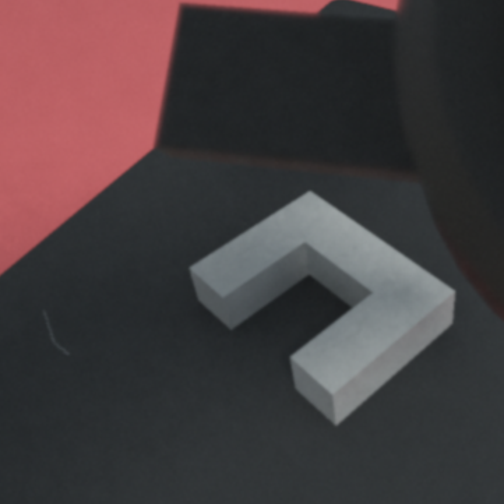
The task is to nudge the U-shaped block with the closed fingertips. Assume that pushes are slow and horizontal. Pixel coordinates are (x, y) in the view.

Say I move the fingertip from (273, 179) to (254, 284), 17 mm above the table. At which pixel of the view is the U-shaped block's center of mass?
(330, 289)

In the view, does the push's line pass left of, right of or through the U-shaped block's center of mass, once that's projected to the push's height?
Left of it

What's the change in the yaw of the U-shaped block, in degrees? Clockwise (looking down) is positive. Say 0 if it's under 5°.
-31
